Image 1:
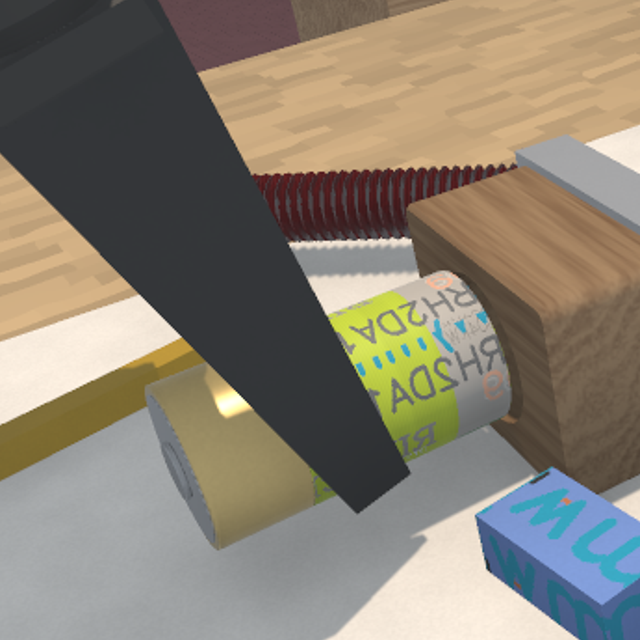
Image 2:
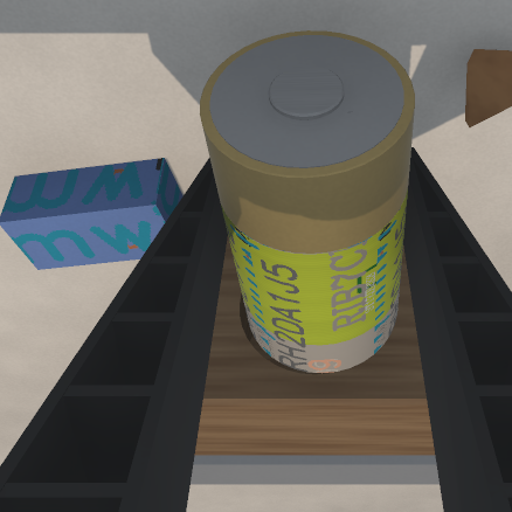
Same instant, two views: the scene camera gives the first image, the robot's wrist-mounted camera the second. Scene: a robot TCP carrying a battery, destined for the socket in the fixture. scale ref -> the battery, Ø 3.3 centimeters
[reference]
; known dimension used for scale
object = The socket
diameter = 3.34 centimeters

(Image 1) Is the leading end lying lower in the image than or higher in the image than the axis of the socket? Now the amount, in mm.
higher, 2 mm
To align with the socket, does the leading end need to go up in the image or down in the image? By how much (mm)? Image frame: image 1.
down, 2 mm
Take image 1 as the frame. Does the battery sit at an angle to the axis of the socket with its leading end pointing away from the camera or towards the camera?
away
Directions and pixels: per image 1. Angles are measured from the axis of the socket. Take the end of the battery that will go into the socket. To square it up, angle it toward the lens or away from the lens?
Toward the lens
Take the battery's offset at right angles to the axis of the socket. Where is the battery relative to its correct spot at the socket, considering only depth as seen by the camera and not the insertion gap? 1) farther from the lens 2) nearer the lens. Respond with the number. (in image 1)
1
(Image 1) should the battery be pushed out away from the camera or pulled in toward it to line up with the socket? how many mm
pulled in toward the camera, 1 mm
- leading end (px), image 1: [471, 344]
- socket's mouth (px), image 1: [483, 348]
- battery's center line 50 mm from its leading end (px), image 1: [238, 444]
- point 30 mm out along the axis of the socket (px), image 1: [347, 403]
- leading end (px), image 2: [322, 304]
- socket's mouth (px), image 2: [314, 304]
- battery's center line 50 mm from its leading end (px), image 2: [310, 145]
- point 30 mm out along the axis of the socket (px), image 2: [314, 221]
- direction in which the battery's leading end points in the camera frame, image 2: [0.05, 0.64, 0.76]
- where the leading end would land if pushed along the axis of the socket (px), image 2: [322, 308]
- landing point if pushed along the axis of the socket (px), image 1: [479, 341]
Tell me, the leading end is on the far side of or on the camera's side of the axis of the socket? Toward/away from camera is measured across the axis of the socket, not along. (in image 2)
camera's side
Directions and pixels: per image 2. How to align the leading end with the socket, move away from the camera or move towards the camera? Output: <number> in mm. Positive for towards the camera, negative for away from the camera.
-1
